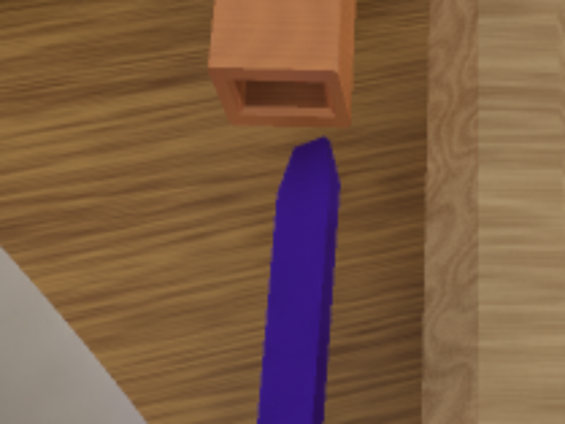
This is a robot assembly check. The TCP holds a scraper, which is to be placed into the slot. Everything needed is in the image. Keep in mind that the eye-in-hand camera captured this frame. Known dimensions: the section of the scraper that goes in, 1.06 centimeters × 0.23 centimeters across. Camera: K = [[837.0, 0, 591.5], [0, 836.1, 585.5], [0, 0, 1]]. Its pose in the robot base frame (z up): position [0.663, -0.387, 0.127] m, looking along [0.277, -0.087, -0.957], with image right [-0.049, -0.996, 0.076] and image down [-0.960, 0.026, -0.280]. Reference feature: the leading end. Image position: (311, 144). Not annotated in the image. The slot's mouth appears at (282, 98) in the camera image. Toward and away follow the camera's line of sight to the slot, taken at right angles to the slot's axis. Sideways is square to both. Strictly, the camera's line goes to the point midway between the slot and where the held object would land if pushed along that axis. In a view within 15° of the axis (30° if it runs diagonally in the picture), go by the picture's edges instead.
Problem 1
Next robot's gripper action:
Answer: Tilt the scraper's back end 6° towards the camera, pivoting on its leading end. Turn it 28° clockwise, as seen from its back end. Move the scraper 4.7 mm left and 2.5 mm towards the camera. Then push it straight in.
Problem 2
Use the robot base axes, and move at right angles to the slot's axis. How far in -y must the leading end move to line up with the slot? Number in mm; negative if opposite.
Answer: -3.8
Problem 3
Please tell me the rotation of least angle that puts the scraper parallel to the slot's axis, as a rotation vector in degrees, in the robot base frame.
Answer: [0, 5, 3]
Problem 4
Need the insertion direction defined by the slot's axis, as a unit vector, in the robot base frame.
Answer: [1.00, 0.00, 0.00]
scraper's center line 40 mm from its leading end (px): (293, 380)
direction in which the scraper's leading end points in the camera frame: [0.00, -0.98, 0.20]
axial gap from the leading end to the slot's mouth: 4.8 mm
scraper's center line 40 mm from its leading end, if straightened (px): (299, 369)
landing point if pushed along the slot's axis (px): (313, 119)
